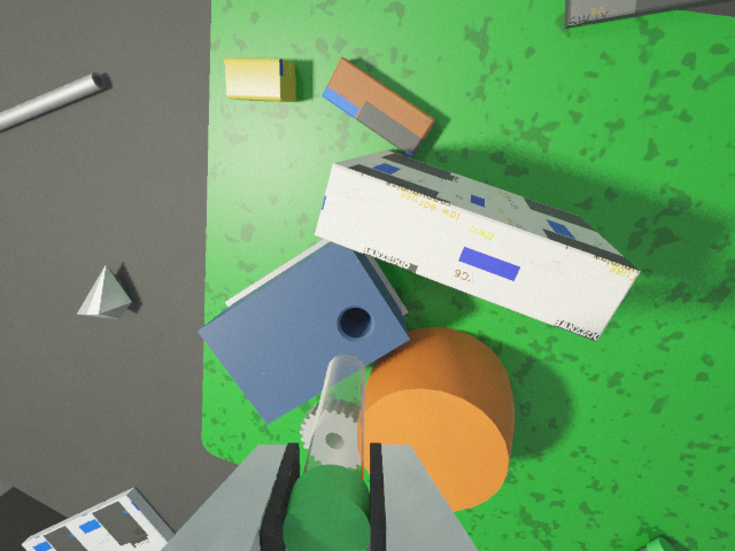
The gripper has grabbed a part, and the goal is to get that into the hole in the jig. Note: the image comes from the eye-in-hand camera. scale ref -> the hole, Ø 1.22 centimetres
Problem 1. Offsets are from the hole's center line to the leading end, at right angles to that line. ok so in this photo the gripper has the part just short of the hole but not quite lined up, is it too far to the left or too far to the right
too far to the left
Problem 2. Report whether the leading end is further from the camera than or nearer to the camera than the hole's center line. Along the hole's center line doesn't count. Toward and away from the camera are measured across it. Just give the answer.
further
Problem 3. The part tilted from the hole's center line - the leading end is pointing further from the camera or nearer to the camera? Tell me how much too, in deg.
0 deg
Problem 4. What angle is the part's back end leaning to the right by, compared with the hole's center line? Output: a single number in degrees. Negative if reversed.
0
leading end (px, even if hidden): x=346, y=370
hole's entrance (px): x=355, y=323
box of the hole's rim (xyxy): [339, 308, 371, 338]
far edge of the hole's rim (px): x=354, y=338
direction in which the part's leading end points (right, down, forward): [0.00, -0.18, 0.98]
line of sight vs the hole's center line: 17 deg
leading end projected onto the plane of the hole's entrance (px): x=351, y=330
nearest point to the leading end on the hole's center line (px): x=352, y=361
